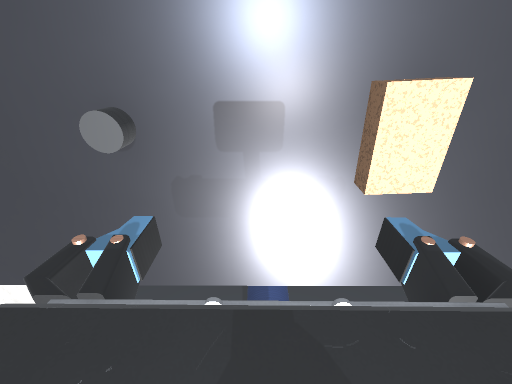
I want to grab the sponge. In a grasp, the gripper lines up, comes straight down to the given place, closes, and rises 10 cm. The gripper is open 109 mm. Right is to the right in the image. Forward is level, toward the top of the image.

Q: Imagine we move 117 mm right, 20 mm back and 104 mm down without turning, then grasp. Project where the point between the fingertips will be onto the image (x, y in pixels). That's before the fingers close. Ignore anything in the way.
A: (387, 180)

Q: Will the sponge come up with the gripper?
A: Yes.
